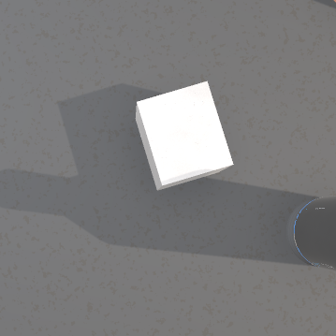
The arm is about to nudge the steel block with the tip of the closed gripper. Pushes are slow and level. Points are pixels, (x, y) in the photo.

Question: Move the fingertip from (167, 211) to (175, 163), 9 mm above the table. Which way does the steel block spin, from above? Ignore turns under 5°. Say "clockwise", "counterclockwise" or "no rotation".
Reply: no rotation
